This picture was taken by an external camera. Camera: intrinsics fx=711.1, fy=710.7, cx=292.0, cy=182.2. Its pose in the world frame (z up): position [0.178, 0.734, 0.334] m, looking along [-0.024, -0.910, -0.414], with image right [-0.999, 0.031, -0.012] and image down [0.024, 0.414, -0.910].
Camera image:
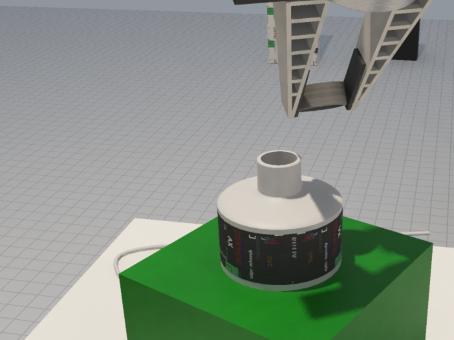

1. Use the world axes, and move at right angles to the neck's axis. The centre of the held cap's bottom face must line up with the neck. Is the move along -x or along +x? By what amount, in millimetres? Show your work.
Move right ≈ -24.3 mm, along [-1.00, 0.04, 0.00]
Move farther from the camera ≈ -15.5 mm, along [-0.04, -1.00, 0.00]
x: -24.3 × -1.0 + -15.5 × -0.04 = 24.9 mm
Answer: +x, 24.9 mm
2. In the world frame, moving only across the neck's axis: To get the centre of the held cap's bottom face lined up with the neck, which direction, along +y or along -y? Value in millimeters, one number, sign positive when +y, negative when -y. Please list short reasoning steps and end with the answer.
Move right ≈ -24.3 mm, along [-1.00, 0.04, 0.00]
Move farther from the camera ≈ -15.5 mm, along [-0.04, -1.00, 0.00]
y: -24.3 × 0.04 + -15.5 × -1.0 = 14.5 mm
Answer: 14.5
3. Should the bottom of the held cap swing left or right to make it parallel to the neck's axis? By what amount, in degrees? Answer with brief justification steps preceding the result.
Bottom at [320, 108]
10 mm back along its center line: [318, 91]
If it were straight, that would be at [320, 91]
The difference has a component of 2.2 px left
At about 1.74 px/mm, that's 2.2 / 1.74 = 1.3 mm
Its back end leans asin(1.3 / 10) = 7° that way, so its bottom points right
Answer: left, 7°
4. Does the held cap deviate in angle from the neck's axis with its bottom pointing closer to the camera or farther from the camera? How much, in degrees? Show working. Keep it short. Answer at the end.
If it were straight, the held cap would be seen about 71° from end-on
It's seen about 94° from end-on
Its back end leans 94 - 71 = 23° farther from the camera, so its bottom points closer to the camera
Answer: closer, 23°
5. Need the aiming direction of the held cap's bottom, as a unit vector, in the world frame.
[-0.11, 0.39, -0.91]
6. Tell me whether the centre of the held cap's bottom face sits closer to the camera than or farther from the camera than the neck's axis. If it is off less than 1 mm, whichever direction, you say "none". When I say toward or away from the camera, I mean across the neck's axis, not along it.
farther
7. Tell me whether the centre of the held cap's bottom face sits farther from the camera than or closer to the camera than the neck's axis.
farther
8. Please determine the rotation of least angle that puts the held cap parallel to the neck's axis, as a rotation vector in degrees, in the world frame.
[-23, -6, 0]
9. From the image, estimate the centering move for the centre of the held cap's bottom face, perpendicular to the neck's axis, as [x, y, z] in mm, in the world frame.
[24.9, 14.6, 0.0]
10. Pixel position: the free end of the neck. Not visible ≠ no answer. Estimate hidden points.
[279, 158]
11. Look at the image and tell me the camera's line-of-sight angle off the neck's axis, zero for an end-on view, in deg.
68°
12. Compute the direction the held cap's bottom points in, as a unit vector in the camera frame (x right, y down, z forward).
[0.13, 0.99, 0.02]
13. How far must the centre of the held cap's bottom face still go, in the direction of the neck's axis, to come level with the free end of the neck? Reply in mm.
24.6 mm
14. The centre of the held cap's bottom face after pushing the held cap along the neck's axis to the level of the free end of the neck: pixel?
[320, 147]
